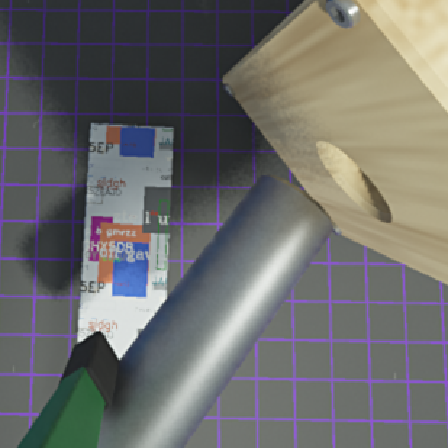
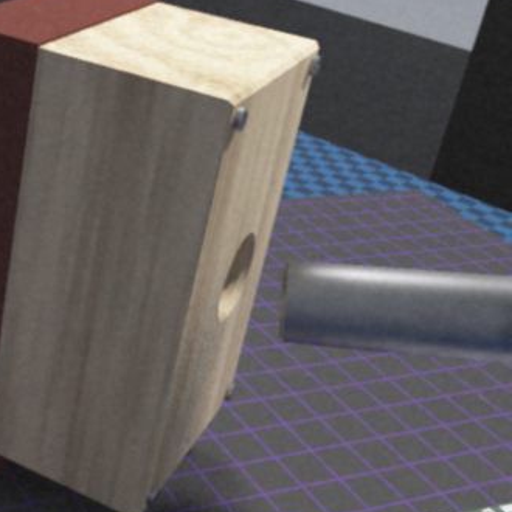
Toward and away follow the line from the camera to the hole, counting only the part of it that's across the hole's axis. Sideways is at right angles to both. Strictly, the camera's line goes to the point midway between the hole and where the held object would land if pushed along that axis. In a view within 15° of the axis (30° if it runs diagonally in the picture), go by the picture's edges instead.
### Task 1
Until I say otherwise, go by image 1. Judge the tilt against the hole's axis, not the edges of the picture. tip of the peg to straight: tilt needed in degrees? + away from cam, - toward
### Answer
-7°
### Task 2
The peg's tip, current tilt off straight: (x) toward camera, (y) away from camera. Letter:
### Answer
y
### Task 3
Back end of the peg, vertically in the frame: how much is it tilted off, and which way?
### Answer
15°, down
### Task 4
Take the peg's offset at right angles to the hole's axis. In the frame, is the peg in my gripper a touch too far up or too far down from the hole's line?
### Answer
up
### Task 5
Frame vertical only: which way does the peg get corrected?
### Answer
Toward the bottom
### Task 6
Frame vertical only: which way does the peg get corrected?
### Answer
Toward the bottom
